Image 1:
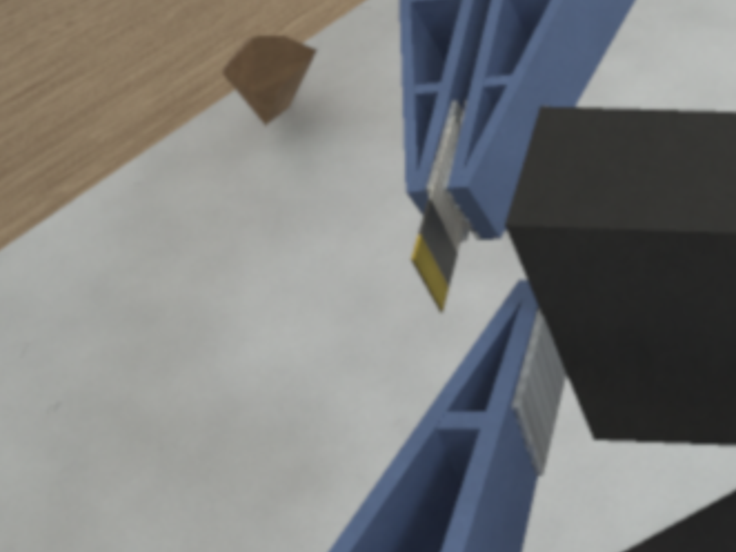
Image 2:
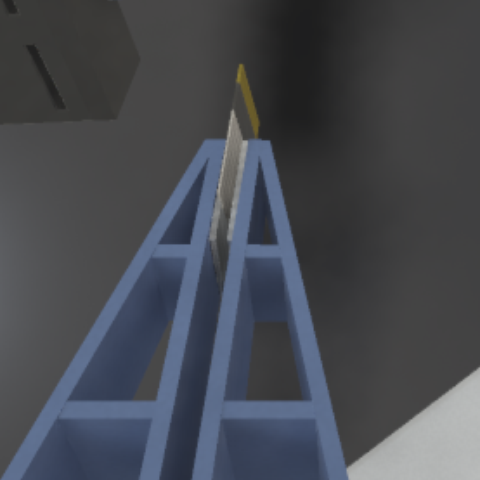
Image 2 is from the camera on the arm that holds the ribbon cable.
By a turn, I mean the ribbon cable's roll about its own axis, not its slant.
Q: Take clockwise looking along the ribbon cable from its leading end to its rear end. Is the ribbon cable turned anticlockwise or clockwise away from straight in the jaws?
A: clockwise

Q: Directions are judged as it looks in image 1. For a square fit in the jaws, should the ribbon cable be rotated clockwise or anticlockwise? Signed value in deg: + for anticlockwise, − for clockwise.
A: 7.1

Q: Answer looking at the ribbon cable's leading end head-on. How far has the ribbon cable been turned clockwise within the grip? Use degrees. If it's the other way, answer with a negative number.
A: 7.1

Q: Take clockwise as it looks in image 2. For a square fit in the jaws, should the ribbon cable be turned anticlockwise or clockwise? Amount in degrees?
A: 7.1 deg clockwise
